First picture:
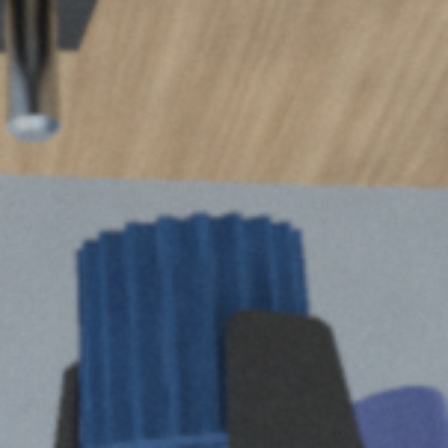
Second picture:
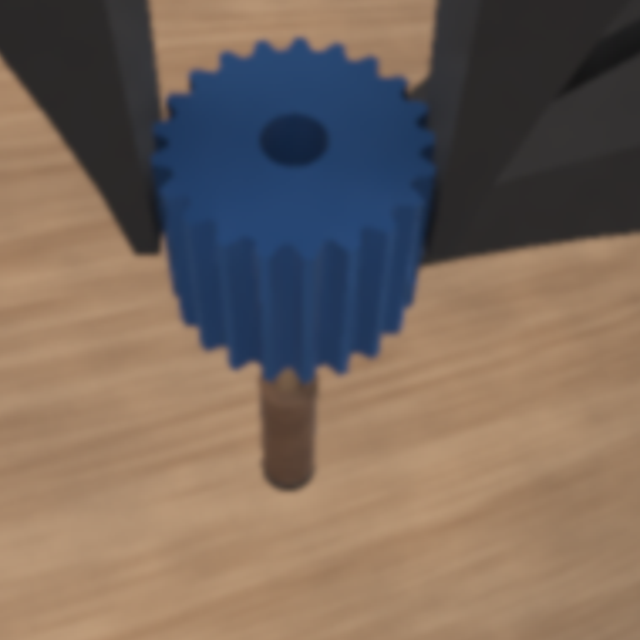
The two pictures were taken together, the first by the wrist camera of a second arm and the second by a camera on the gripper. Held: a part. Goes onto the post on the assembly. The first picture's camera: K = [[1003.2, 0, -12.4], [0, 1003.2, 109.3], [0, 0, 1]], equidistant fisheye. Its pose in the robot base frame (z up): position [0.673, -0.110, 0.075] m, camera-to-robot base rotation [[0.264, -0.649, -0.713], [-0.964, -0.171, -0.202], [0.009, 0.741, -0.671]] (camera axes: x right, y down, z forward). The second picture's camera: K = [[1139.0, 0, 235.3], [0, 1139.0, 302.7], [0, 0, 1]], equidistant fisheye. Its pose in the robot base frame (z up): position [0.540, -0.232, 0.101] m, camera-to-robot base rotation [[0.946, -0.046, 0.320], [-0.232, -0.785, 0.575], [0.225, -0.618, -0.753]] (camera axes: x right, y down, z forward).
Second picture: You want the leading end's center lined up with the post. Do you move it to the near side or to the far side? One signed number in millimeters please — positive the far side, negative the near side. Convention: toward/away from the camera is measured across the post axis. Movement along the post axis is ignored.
21.0
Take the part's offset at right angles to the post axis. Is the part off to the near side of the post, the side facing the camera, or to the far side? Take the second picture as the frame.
near
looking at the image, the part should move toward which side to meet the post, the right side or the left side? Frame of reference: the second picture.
the left side
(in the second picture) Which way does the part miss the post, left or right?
right
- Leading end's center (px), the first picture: (189,248)
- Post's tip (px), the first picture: (33,136)
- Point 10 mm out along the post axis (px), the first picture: (35,221)
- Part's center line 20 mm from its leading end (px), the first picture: (199,416)
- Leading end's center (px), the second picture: (294,274)
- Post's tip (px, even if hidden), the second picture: (286,180)
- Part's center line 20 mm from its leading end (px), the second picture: (294,162)
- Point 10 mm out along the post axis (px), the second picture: (286,130)
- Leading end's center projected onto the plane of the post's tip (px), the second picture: (294,322)
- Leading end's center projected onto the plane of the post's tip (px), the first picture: (183,166)
